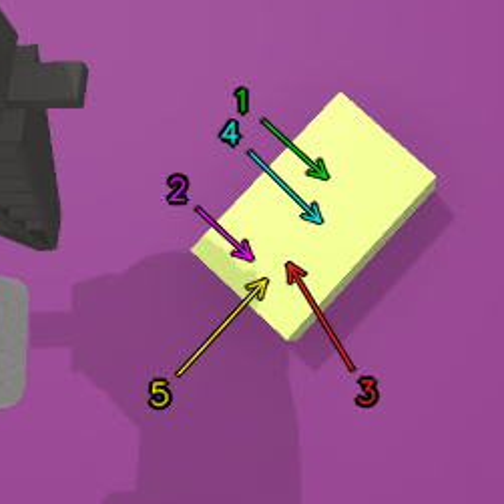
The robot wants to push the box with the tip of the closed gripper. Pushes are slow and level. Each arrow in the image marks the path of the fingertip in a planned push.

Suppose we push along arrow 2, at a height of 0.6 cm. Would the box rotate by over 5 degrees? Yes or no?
Yes
